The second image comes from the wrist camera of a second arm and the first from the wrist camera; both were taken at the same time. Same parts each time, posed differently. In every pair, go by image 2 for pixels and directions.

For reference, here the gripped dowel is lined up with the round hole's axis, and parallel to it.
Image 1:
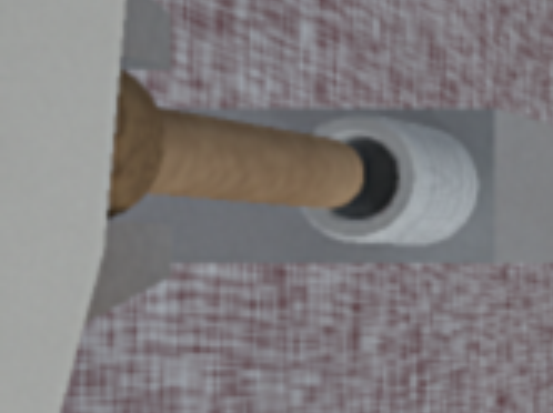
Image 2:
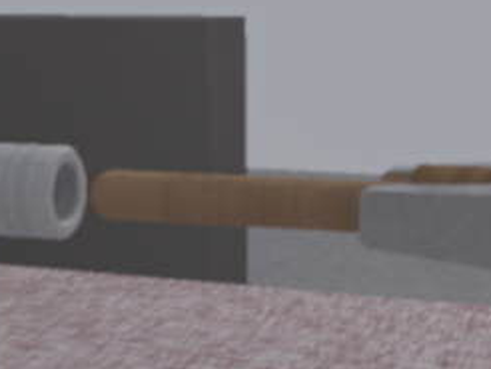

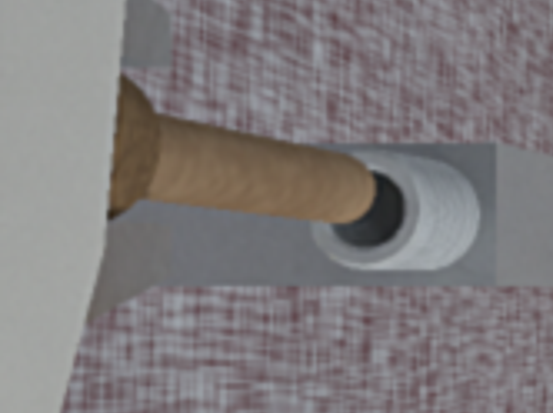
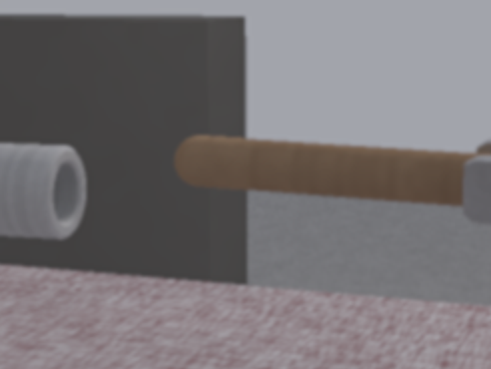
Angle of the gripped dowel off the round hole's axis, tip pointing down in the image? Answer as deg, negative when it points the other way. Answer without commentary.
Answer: -2

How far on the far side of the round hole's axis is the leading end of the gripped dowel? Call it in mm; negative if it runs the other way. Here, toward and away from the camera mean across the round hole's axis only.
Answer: -1
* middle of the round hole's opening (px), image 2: (68, 192)
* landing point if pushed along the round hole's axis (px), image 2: (63, 154)
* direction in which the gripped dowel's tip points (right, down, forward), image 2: [-0.96, -0.07, 0.28]
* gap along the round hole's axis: 12 mm

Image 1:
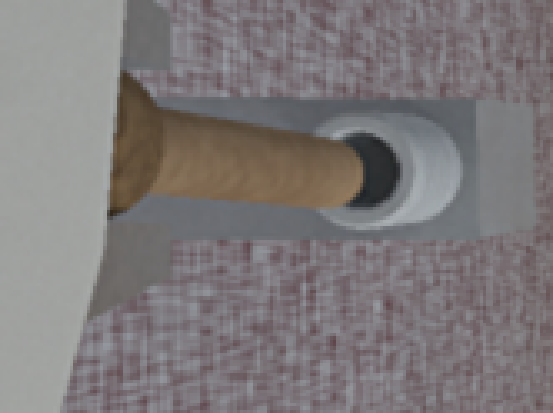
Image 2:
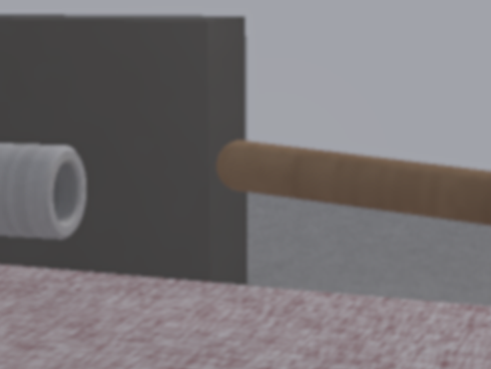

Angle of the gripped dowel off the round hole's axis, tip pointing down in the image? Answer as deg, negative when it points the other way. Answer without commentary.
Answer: -5

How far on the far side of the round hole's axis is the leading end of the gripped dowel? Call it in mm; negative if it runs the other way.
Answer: -1
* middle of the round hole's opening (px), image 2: (68, 192)
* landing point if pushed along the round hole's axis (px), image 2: (67, 156)
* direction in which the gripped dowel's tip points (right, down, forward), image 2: [-0.94, -0.12, 0.31]
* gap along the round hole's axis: 16 mm

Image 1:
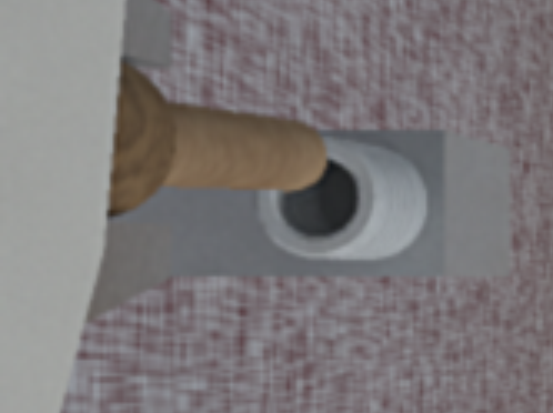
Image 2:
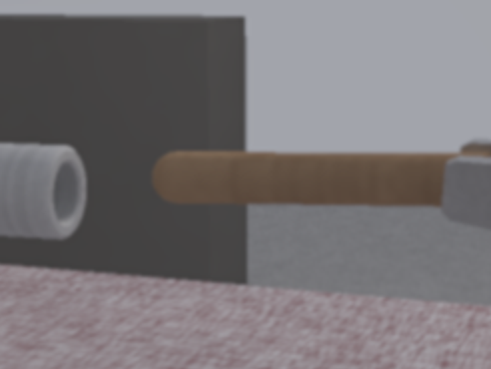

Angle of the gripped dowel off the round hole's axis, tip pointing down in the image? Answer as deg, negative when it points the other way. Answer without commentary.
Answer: 2

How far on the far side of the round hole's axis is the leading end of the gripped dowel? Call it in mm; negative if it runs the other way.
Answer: -3
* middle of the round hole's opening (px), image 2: (68, 192)
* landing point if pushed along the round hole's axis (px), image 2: (56, 172)
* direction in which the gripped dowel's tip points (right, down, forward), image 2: [-0.97, -0.01, 0.24]
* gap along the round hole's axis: 10 mm

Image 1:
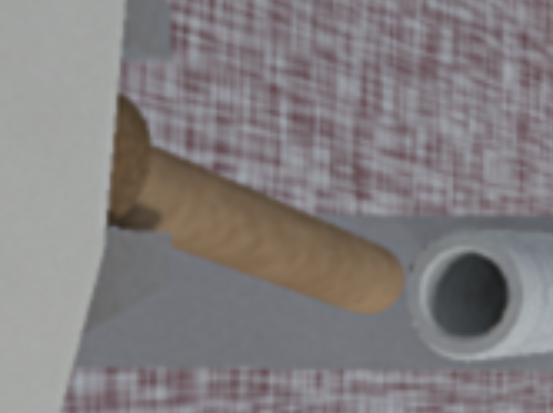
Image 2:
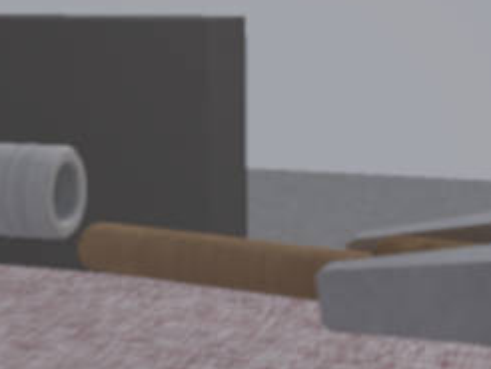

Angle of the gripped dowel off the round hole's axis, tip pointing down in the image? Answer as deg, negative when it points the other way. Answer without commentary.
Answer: -3

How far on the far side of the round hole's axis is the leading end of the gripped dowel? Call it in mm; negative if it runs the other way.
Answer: 0
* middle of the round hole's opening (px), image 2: (68, 192)
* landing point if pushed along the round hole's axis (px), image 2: (66, 244)
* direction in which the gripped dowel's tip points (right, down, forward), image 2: [-0.89, -0.07, 0.45]
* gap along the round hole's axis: 2 mm

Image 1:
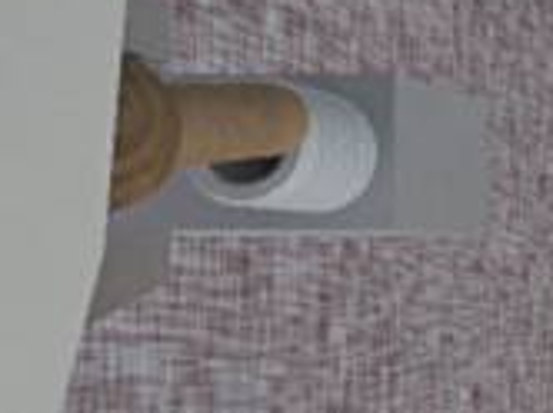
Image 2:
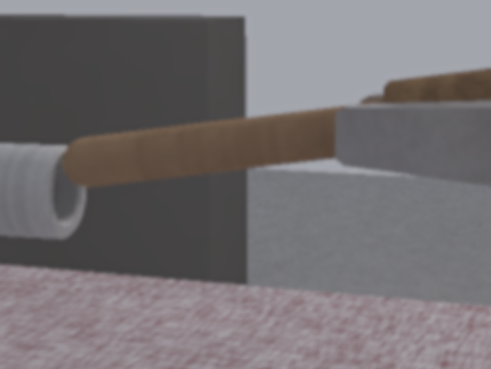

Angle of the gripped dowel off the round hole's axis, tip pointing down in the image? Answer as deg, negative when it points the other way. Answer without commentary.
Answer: 9

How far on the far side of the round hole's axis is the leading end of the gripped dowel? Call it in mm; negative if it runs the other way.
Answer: -2
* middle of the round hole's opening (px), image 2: (68, 192)
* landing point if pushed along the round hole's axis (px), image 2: (60, 164)
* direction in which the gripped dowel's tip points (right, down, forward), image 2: [-0.98, 0.11, 0.19]
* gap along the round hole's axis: 0 mm
